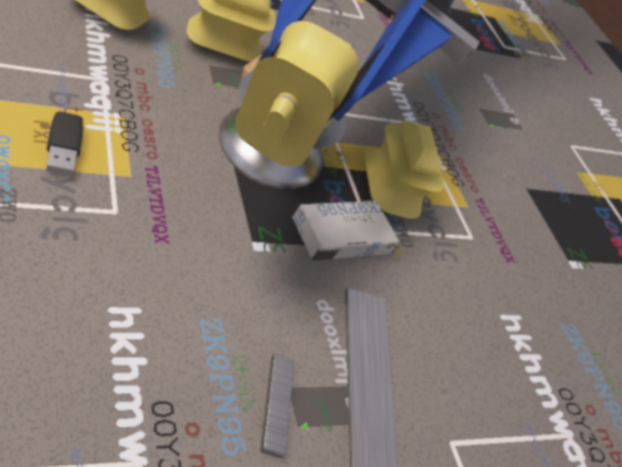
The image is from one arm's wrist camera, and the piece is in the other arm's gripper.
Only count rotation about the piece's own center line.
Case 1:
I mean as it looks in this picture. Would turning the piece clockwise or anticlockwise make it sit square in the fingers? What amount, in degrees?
10.6° clockwise
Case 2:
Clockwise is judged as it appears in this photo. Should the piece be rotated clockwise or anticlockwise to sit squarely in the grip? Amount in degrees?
10.6° clockwise
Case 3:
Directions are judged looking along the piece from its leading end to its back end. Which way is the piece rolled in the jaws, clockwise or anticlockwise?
Anticlockwise
